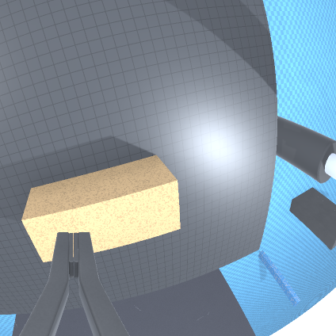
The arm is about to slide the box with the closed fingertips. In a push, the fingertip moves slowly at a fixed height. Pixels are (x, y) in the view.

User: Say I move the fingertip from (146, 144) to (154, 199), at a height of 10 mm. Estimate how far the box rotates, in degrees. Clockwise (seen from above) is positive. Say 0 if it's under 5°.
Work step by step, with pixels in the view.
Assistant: In the view, it goes mostly down.
The center of mass is at (102, 209). Projected to the push's height, it's at (100, 198).
The push's line passes right of the center of mass.
Pushing down, right of the center of mass, turns it clockwise.
Answer: 33
